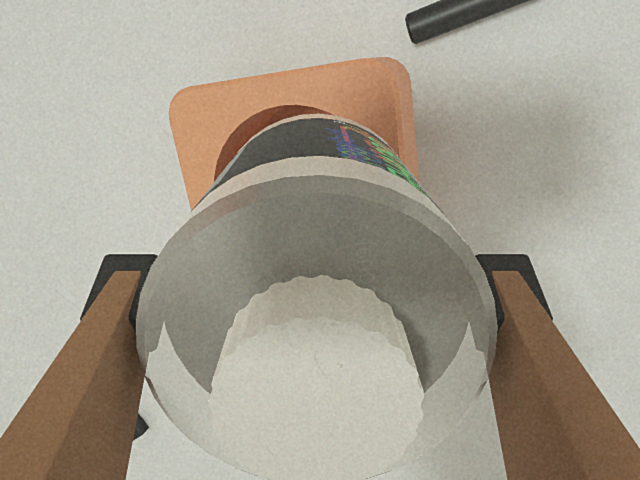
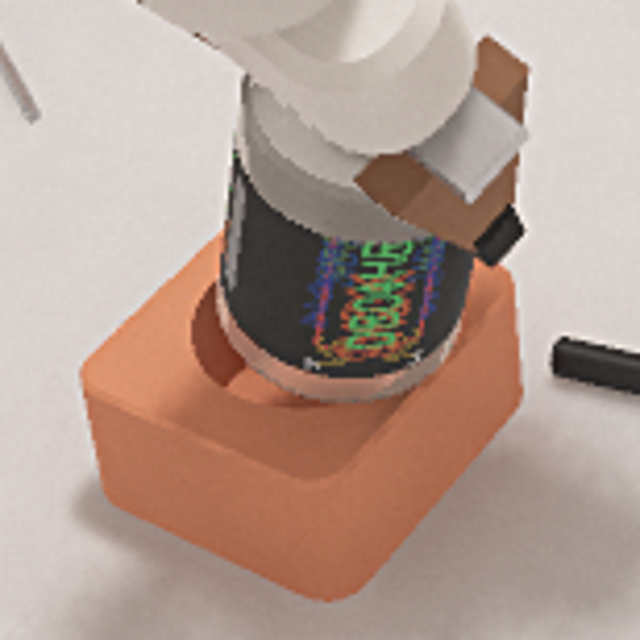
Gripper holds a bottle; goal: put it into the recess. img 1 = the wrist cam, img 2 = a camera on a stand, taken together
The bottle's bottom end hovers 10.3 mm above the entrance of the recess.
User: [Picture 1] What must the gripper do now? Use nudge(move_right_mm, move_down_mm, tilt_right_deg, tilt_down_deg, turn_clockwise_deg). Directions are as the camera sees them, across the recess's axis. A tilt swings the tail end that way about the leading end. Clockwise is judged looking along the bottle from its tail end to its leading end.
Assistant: nudge(-9.8, 0.0, -16, 0, 0)
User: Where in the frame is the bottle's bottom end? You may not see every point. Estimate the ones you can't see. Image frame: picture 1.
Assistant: (316, 210)
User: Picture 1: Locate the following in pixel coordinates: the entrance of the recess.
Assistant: (296, 198)
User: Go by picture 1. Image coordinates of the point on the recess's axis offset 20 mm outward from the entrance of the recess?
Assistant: (275, 217)
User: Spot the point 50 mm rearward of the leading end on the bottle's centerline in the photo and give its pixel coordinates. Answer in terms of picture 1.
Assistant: (316, 282)
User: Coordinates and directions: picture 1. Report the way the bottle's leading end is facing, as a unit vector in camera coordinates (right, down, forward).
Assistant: [0.00, -0.37, 0.93]
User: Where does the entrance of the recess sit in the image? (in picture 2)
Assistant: (315, 319)
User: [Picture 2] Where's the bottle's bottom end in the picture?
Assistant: (339, 304)
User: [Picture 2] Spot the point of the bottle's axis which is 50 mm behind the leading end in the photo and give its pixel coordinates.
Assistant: (361, 172)
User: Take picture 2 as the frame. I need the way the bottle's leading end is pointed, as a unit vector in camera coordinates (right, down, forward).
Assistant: [-0.16, 0.70, 0.69]
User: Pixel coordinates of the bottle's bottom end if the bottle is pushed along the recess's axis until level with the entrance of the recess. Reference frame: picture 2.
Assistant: (343, 336)
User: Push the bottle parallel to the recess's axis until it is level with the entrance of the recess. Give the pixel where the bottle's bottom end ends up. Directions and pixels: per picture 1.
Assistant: (325, 201)
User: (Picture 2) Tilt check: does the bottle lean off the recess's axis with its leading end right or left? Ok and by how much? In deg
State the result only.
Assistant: left, 10 deg
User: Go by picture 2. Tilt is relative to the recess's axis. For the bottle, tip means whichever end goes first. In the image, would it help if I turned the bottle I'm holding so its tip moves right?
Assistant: Yes
